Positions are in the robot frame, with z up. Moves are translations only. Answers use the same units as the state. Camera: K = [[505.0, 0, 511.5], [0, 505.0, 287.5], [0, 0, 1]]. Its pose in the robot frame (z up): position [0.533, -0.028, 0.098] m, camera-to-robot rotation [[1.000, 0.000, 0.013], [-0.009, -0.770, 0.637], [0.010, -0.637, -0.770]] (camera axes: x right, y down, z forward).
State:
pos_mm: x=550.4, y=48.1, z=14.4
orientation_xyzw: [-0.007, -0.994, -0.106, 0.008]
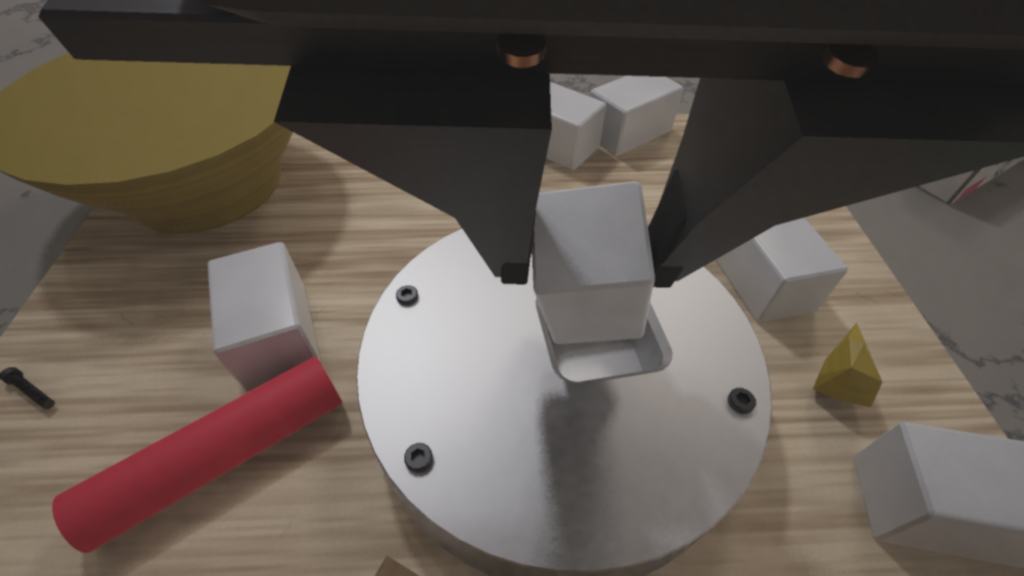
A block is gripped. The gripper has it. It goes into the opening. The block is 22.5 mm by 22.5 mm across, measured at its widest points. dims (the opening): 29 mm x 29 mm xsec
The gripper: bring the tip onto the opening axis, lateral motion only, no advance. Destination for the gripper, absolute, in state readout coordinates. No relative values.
x=554.1, y=48.7, z=14.4
